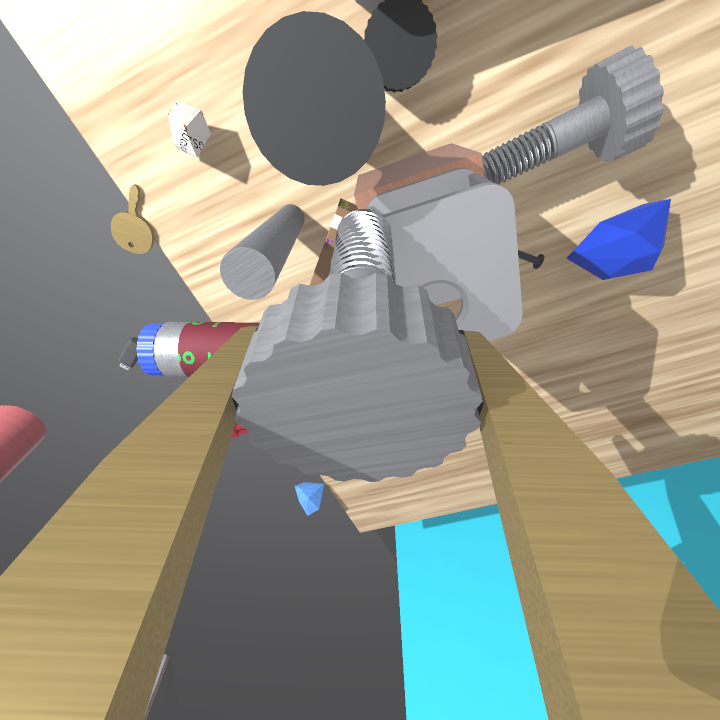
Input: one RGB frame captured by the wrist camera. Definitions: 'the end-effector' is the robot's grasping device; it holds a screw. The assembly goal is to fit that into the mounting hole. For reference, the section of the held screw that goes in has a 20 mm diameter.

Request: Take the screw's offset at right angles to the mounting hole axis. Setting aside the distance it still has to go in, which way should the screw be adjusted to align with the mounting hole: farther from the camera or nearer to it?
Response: Farther
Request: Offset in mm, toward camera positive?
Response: 38 mm
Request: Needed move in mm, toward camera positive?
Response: -38 mm
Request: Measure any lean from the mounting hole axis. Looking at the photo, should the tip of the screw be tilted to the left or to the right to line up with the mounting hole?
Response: To the left.
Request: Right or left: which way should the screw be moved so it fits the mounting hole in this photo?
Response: right
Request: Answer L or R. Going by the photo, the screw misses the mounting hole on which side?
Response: L
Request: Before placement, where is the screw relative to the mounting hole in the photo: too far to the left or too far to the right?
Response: It's too far to the left.
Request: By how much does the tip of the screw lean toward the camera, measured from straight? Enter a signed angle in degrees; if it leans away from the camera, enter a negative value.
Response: 10°
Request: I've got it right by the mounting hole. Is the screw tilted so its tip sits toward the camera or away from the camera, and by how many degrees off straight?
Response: Tip toward the camera, 10°
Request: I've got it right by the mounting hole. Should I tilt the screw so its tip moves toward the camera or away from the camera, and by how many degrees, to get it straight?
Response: Tip away from the camera, 10°
